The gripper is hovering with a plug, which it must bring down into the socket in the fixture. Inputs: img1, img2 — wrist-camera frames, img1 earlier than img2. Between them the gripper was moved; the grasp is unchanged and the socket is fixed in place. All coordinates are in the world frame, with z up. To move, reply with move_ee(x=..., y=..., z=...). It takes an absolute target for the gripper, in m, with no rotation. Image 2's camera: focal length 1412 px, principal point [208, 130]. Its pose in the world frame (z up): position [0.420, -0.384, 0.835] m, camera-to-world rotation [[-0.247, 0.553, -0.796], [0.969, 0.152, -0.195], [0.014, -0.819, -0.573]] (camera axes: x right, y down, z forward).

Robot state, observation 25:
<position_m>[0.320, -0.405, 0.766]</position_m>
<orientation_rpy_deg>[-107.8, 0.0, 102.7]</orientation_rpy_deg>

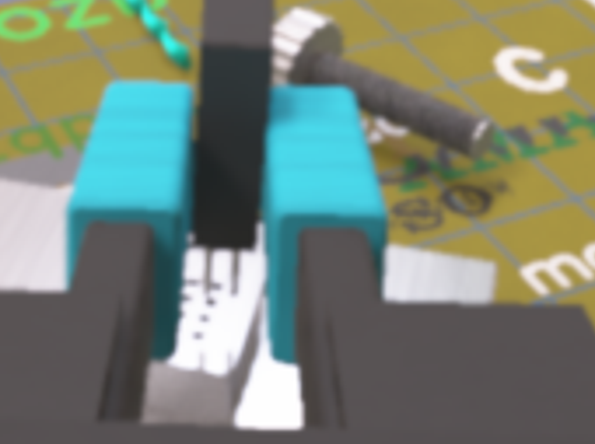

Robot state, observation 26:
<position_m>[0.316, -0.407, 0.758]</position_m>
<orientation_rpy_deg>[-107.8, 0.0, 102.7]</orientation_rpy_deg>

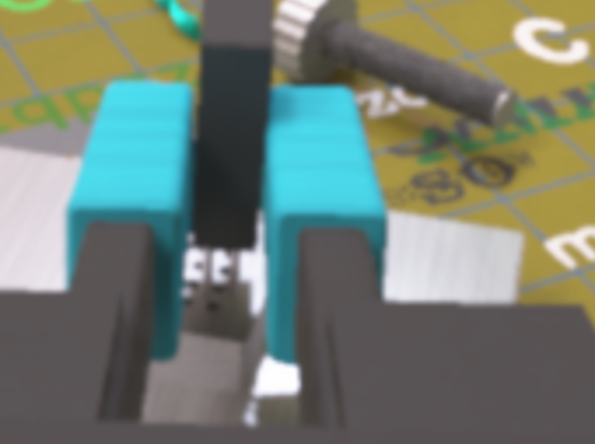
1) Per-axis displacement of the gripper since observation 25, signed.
[-0.004, -0.002, -0.008]
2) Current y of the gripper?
-0.407
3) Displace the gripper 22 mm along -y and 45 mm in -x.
move_ee(x=0.271, y=-0.429, z=0.758)
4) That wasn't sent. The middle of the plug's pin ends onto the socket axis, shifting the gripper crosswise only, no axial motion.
move_ee(x=0.316, y=-0.408, z=0.758)
